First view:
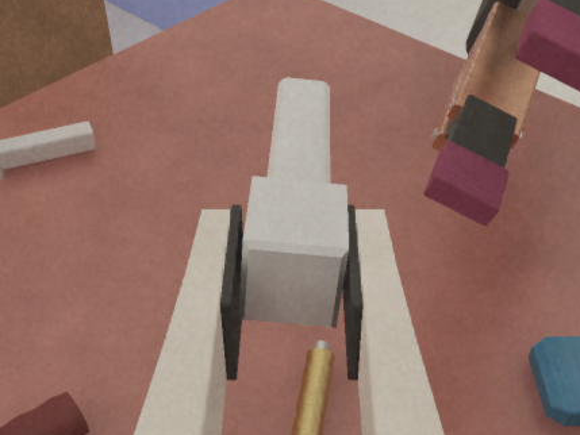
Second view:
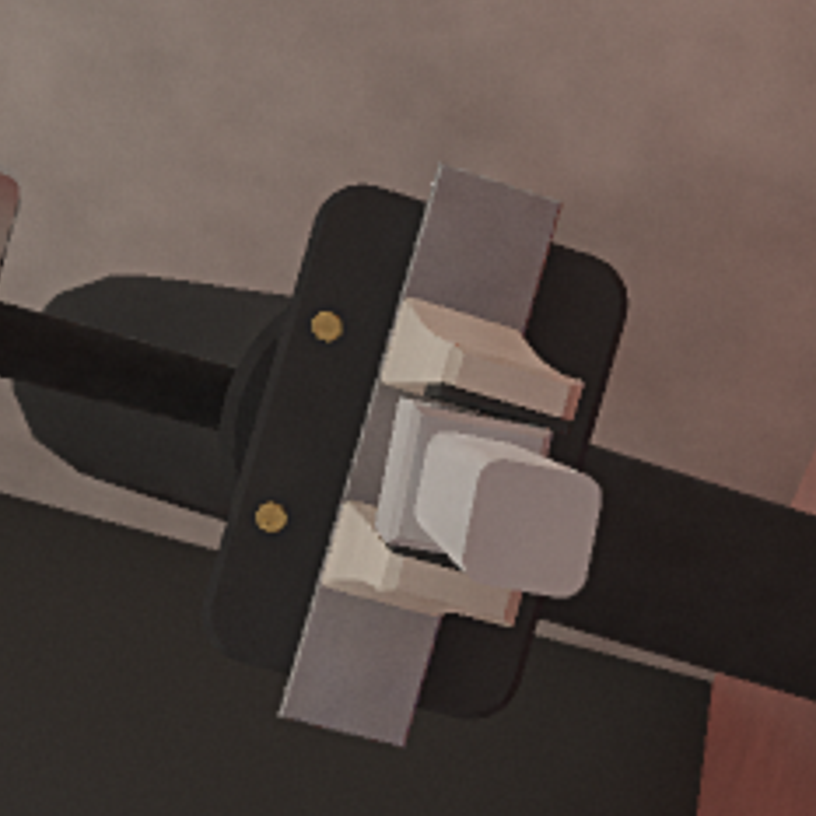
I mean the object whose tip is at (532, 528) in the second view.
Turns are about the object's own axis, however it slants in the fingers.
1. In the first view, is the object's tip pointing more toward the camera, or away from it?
away
